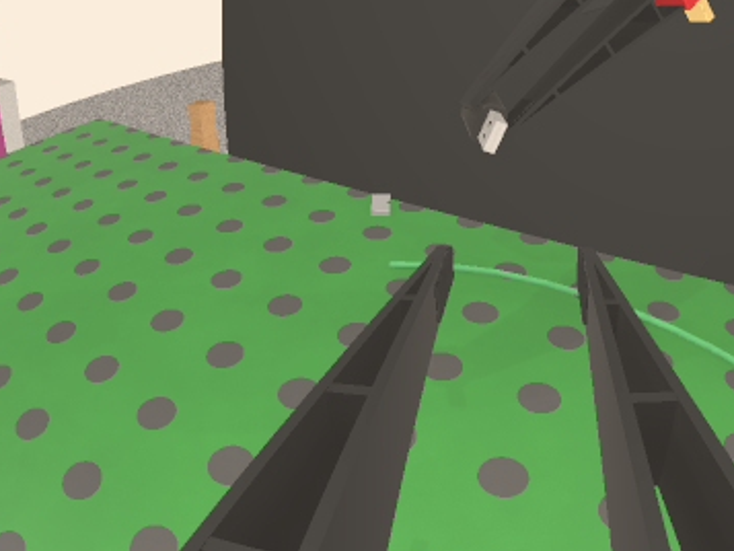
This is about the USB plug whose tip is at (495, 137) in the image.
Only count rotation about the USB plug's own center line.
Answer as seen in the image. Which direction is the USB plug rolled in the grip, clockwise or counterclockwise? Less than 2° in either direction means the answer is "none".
counterclockwise
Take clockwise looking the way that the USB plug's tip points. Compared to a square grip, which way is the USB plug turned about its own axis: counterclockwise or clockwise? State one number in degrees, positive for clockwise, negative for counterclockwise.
29
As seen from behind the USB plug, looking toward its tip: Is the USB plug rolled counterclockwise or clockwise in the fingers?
clockwise
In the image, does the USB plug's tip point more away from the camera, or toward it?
toward
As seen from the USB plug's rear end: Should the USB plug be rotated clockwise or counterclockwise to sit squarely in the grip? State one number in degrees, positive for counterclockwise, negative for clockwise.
29
